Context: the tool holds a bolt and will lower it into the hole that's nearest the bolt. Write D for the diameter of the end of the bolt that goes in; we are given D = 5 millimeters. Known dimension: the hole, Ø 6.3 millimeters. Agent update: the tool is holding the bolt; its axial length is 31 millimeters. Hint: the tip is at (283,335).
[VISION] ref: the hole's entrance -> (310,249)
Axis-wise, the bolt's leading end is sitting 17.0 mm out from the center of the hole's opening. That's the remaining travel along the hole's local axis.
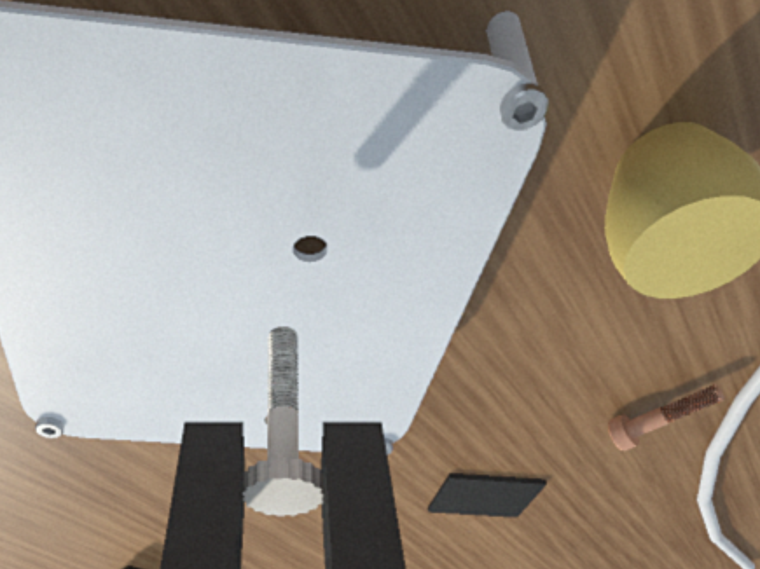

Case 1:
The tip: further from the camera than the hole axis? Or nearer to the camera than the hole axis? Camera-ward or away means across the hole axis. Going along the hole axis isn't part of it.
Further
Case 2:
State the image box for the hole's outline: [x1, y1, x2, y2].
[292, 235, 328, 262]
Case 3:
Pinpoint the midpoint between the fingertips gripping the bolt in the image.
(283,451)
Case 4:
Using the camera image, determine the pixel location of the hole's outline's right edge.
(328,248)
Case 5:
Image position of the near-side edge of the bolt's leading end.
(282,325)
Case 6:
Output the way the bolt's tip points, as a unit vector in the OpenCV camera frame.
[0.00, -0.86, 0.51]
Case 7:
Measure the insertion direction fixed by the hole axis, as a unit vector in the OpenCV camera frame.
[0.00, -0.86, 0.51]
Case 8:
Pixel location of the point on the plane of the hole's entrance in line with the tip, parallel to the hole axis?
(283,260)
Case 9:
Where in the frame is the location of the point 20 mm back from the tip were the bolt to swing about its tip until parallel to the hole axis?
(283,436)
